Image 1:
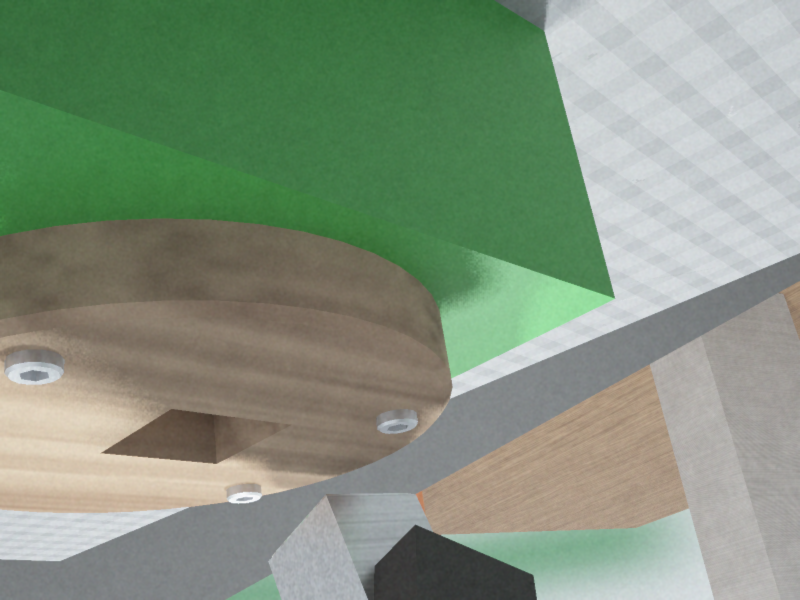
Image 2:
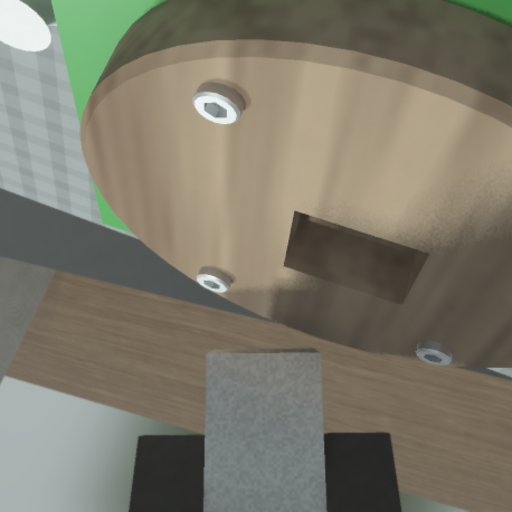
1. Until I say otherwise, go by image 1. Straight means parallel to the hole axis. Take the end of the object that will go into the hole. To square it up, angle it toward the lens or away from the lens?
Toward the lens
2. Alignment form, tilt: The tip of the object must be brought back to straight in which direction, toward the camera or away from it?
The tip must be brought back 14° toward the camera.
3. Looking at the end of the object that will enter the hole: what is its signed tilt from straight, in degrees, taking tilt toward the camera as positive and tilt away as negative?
-14°
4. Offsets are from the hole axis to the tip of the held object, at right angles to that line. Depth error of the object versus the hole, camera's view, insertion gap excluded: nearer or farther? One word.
farther
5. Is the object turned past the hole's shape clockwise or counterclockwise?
counterclockwise
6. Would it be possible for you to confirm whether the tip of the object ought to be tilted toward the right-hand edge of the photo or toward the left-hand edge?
It ought to be tilted toward the right-hand edge.
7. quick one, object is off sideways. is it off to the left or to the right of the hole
to the right
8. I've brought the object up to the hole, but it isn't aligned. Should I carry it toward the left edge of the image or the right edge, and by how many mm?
The left edge, 20 mm
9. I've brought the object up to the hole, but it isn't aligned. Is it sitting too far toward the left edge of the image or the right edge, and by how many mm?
The right edge, 20 mm
